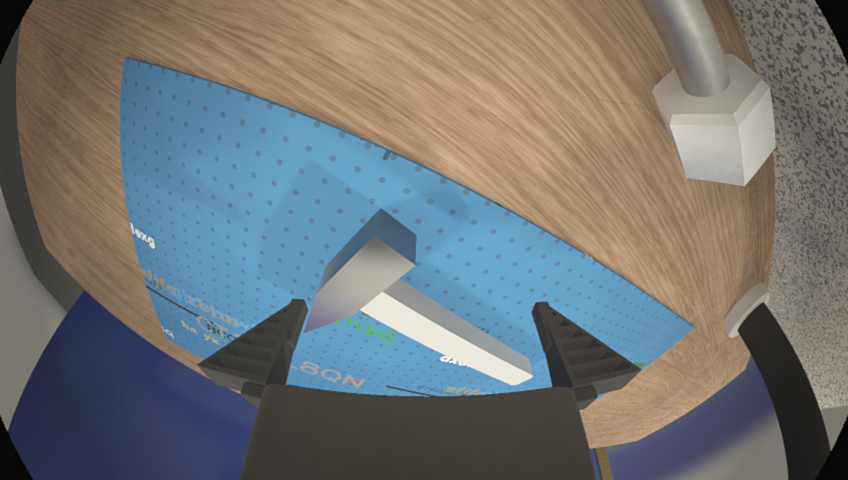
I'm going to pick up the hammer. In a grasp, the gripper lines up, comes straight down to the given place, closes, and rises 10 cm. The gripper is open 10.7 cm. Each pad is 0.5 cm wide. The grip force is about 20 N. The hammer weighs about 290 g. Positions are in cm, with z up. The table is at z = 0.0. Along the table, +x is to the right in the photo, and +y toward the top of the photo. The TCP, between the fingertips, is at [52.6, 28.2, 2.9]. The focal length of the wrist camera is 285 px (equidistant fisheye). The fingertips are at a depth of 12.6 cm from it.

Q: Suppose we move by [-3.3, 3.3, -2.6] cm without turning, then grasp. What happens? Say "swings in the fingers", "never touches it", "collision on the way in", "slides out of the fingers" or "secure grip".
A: slides out of the fingers

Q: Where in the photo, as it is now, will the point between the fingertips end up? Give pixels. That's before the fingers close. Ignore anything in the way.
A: [348, 217]

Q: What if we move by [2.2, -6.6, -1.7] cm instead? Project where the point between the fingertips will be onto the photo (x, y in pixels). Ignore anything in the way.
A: [454, 352]

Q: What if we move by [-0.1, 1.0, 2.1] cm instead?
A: [415, 333]

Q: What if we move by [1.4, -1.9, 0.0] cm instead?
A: [449, 333]

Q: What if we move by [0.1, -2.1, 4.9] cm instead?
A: [422, 428]

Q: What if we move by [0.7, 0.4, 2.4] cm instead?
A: [438, 351]

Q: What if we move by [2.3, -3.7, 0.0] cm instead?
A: [463, 351]
